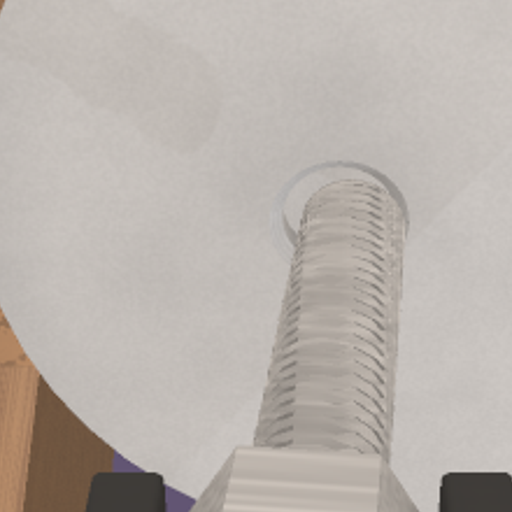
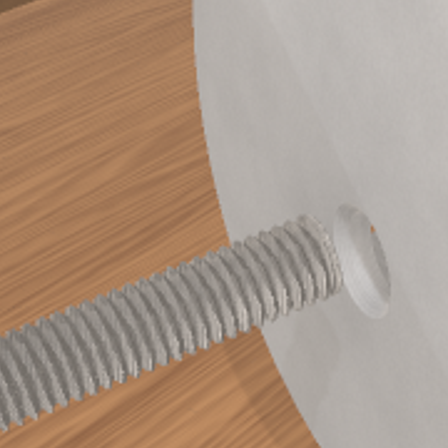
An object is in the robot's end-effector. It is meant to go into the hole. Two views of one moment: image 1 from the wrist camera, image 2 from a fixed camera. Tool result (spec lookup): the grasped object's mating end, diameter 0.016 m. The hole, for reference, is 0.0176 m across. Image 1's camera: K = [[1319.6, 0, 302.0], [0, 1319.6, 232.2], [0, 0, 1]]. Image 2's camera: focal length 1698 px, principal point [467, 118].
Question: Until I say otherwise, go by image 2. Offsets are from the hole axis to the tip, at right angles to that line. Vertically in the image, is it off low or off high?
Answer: High
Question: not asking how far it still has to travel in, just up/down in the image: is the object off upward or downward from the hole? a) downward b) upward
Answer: b
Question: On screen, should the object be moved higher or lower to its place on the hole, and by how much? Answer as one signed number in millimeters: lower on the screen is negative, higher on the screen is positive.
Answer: -3.2 mm
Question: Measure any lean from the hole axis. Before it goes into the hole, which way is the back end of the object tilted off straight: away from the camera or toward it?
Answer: The back end is tilted 3° away from the camera.
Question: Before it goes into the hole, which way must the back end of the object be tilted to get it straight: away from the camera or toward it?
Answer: The back end must be tilted 3° toward the camera.
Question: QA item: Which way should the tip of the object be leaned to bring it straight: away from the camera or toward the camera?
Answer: The tip should be leaned 3° away from the camera.
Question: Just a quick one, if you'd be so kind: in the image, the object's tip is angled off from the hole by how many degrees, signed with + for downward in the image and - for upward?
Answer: -5°
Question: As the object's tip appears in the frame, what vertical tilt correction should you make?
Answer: Tip tilted down
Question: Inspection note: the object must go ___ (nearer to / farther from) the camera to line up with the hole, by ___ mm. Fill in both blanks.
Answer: Nearer to, 2.0 mm
